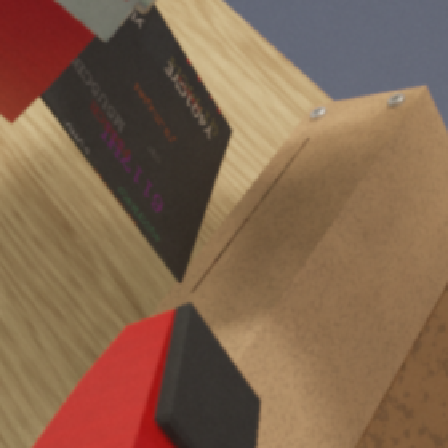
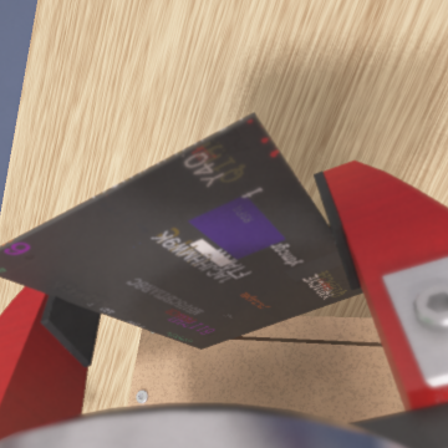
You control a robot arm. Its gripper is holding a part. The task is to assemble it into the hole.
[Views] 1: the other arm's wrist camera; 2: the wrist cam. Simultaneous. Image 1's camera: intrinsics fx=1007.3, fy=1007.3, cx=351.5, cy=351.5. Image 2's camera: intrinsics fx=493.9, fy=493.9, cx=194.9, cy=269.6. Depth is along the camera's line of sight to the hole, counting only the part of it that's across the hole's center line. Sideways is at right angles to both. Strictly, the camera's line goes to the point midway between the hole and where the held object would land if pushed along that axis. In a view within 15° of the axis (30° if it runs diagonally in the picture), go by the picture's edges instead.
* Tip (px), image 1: (208, 201)
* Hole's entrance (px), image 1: (254, 209)
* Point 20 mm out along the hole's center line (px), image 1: (209, 138)
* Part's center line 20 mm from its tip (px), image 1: (160, 130)
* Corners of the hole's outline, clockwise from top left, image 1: (304, 140), (308, 140), (197, 288), (193, 288)
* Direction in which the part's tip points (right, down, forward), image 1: [0.41, 0.66, 0.63]
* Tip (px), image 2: (280, 320)
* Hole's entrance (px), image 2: (308, 341)
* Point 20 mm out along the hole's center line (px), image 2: (290, 324)
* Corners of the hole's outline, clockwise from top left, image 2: (228, 335), (402, 343), (402, 347), (228, 339)
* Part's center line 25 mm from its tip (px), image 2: (247, 299)
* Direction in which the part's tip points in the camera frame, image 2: [0.47, 0.30, 0.83]
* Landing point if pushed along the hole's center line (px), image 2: (288, 327)
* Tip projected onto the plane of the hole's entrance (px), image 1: (227, 229)
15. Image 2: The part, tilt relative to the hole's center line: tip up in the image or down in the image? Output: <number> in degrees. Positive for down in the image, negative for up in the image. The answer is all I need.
-3
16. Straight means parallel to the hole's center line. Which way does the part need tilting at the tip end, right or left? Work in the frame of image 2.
Left
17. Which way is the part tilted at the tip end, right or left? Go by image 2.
Right
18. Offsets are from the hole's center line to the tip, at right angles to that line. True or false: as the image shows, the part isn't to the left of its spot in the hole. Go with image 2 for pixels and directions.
False
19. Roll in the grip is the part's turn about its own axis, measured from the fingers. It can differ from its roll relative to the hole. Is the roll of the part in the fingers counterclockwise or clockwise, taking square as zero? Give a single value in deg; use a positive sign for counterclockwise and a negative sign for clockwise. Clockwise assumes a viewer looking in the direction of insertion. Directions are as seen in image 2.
1
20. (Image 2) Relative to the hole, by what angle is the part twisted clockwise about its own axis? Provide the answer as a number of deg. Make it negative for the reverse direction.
-20
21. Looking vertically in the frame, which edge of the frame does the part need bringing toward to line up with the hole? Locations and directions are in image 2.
The bottom edge
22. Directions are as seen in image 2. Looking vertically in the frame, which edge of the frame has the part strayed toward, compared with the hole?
The top edge
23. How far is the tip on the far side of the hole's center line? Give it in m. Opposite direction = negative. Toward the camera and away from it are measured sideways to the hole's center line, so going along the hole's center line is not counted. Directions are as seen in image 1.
-0.0012
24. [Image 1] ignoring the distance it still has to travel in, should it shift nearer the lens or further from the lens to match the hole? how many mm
further from the lens, 1.2 mm
